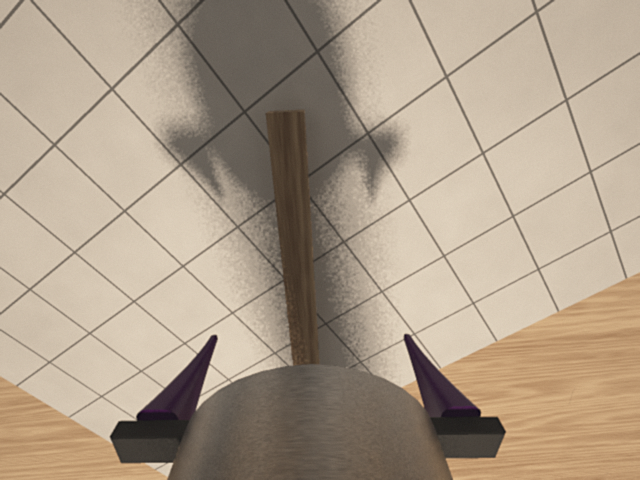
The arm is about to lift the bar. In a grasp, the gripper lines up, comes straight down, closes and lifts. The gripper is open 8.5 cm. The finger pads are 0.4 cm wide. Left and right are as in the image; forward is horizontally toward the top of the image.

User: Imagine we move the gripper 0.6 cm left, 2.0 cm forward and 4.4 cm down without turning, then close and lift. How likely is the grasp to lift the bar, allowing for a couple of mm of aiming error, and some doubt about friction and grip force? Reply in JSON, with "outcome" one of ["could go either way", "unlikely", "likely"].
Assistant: {"outcome": "unlikely"}

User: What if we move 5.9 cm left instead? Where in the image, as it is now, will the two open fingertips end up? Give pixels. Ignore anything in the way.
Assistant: [86, 339] and [275, 338]

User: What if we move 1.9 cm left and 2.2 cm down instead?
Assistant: [191, 306] and [355, 306]

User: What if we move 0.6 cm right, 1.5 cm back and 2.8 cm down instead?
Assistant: [245, 321] and [397, 321]
